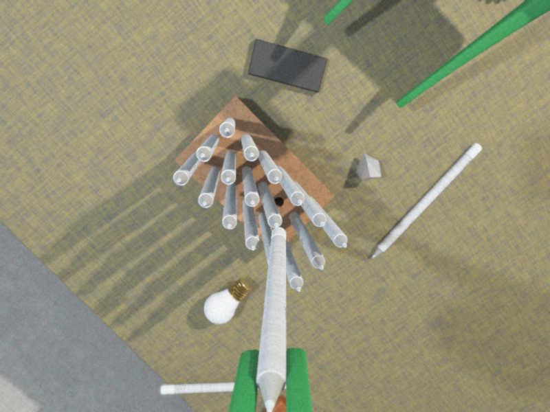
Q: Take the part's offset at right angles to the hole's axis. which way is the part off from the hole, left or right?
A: left

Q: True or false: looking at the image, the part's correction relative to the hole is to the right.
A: True

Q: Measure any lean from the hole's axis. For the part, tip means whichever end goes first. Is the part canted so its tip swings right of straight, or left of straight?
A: Right

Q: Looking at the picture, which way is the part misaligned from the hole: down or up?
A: Up

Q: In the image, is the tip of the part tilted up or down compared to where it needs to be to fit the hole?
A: up

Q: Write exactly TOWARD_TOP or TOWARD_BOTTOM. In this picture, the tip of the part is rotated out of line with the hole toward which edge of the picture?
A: TOWARD_TOP
